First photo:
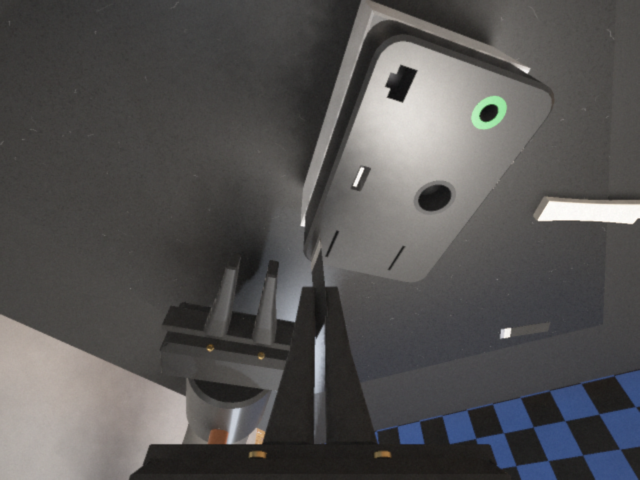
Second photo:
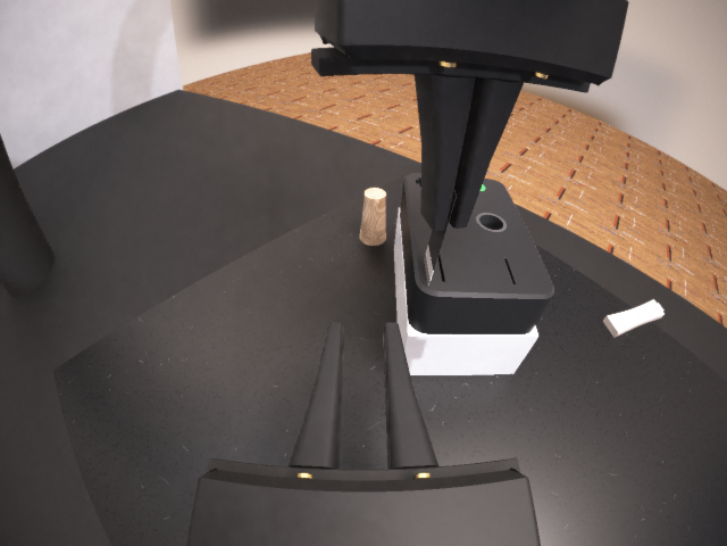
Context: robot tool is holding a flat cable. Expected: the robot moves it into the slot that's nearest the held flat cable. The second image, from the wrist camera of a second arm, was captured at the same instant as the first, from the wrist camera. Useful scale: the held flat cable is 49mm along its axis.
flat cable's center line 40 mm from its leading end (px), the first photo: [320, 310]

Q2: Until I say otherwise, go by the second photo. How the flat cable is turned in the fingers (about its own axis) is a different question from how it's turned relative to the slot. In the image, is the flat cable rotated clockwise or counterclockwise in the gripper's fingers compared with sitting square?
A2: clockwise

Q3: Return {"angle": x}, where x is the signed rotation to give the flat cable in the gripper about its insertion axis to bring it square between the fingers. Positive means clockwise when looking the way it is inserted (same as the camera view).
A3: {"angle": -16}
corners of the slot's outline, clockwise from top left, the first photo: [336, 230], [338, 231], [327, 256], [325, 256]
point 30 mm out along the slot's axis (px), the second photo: [452, 217]
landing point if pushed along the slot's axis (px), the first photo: [315, 246]
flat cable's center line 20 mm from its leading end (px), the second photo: [435, 240]
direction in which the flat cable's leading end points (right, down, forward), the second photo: [-0.10, 0.71, 0.70]
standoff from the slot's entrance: 0.2 mm

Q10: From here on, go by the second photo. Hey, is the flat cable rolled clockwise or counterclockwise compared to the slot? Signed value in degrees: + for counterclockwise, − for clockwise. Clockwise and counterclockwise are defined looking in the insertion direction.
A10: 1

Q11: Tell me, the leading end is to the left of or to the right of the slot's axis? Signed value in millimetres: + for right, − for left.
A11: -6.6
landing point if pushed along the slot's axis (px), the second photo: [426, 272]

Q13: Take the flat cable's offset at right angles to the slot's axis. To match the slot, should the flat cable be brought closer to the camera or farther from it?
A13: Farther

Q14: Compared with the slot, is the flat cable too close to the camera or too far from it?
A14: Too close
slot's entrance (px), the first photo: [331, 244]
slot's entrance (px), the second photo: [441, 267]
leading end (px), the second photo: [426, 272]
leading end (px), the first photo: [315, 246]

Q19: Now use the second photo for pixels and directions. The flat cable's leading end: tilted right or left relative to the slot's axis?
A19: left

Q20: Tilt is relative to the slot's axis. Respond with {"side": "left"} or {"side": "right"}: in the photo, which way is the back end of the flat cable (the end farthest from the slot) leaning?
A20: {"side": "right"}
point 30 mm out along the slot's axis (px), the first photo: [333, 288]
